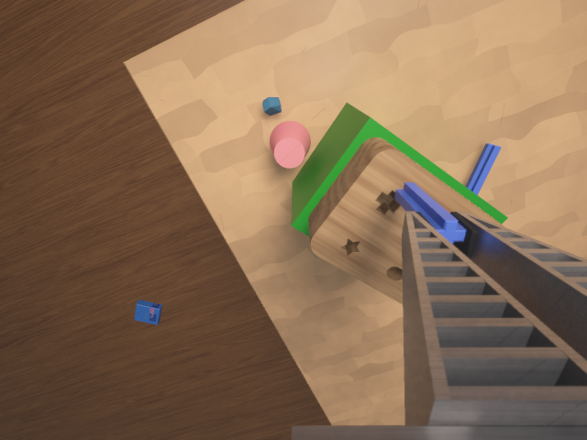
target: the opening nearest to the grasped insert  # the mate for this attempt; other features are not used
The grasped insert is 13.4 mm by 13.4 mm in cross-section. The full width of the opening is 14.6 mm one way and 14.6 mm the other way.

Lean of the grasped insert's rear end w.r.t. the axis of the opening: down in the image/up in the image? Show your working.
Leading end at (406, 193)
50 mm back along its center line: (443, 230)
If it were straight, that would be at (444, 235)
The difference has a component of 4.3 px up in the image
At about 2.17 px/mm, that's 4.3 / 2.17 = 2.0 mm
Its rear end leans asin(2.0 / 50) = 2° that way, so its leading end points down in the image
Final answer: Up
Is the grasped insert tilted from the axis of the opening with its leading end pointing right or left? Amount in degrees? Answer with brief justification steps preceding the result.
Leading end at (406, 193)
50 mm back along its center line: (443, 230)
If it were straight, that would be at (444, 235)
The difference has a component of 1.7 px left
At about 2.39 px/mm, that's 1.7 / 2.39 = 0.7 mm
Its rear end leans asin(0.7 / 50) = 1° that way, so its leading end points right
Final answer: 1° right
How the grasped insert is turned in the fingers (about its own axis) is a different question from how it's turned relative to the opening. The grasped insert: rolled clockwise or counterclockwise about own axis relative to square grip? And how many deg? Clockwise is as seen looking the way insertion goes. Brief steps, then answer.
Across its leading end, its midline runs from (405, 203) to (408, 183)
Square in the fingers, that would run from (405, 203) to (408, 183)
So it's rolled about 0°
Final answer: 0°
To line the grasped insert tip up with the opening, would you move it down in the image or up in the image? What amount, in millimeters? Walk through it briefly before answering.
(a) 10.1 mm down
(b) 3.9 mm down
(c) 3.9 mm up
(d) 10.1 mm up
Leading end at (406, 193), opening at (388, 203)
Gap along the axis ≈ 10.4 mm
Pushed straight in, it lands at (401, 187)
Its miss has a component of 16.0 px up in the image
Scale that way ≈ 1.58 px/mm
Offset = 16.0 / 1.58 = 10.1 mm
Final answer: a
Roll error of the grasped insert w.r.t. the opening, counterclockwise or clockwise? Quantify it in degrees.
33° counterclockwise
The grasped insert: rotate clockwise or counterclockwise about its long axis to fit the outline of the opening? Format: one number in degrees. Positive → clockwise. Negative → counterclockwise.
33
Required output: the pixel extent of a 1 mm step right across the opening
1.7
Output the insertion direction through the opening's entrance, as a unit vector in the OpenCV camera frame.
[0.00, -0.43, 0.90]
